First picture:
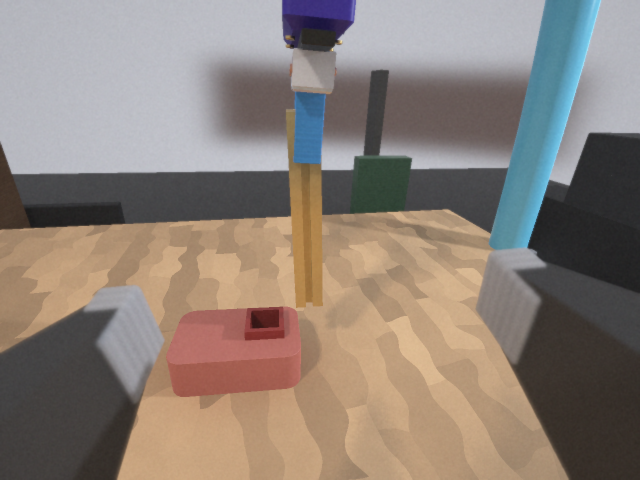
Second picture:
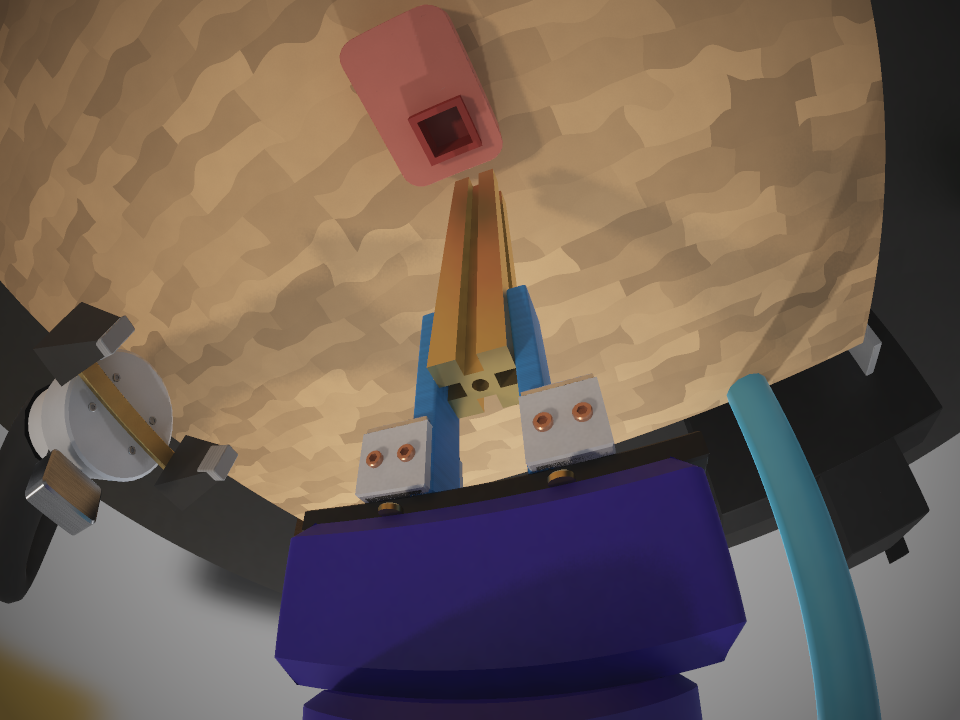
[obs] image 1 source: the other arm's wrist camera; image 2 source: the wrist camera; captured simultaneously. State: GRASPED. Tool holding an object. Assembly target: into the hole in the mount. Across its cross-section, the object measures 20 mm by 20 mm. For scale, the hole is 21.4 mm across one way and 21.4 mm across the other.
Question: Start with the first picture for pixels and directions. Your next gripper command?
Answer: Tilt the object's tail end 3 degrees to the right, pivoting on its tip. Turn it 2 degrees anticlockwise, as seen from its tail end. Shift the object 33 mm to the left and 6 mm nearer to the camera. Then push it straight in.

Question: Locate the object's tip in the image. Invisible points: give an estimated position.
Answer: [308, 299]

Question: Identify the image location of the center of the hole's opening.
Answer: [264, 318]

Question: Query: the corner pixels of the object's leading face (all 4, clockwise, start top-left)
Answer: [295, 292], [320, 291], [322, 306], [296, 307]

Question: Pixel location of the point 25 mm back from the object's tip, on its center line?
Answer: [307, 271]

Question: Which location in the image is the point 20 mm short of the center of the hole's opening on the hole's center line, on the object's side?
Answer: [264, 296]

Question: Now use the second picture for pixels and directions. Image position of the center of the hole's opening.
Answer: [445, 132]

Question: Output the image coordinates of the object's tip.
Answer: [480, 192]

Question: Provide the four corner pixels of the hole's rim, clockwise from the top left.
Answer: [417, 122], [456, 105], [473, 142], [435, 158]

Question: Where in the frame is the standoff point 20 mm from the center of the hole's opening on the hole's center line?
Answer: [443, 142]

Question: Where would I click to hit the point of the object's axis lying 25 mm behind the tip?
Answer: [480, 210]

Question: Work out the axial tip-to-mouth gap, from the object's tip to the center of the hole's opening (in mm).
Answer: 13

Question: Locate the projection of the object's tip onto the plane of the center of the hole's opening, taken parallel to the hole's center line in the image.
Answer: [480, 183]

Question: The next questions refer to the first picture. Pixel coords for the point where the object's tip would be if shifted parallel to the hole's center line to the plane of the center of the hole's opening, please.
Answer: [308, 312]
